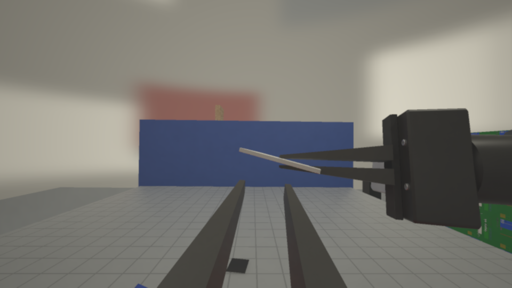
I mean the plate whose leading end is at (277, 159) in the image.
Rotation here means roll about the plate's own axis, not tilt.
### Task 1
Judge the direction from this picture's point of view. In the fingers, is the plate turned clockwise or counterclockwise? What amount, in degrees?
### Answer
clockwise, 14 degrees
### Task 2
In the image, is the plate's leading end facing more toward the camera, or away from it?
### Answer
toward
